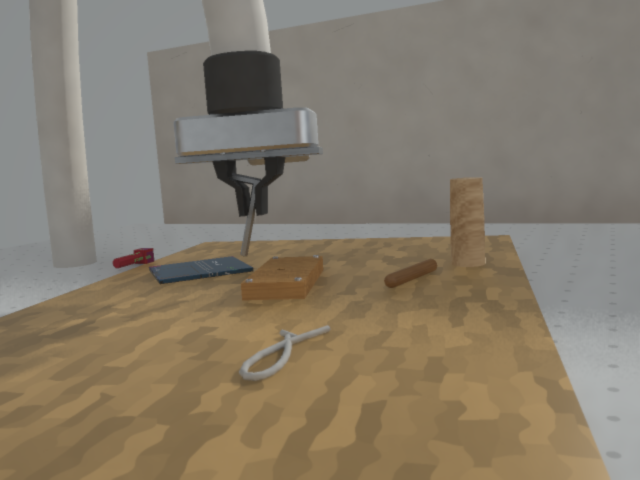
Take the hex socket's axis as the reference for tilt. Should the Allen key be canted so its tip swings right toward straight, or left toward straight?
Right

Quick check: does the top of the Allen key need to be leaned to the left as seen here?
Yes.

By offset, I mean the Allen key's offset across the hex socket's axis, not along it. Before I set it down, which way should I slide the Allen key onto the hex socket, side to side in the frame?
Right

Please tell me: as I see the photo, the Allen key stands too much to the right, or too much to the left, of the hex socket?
Too much to the left

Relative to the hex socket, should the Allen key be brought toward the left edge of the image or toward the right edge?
It should be brought toward the right edge.
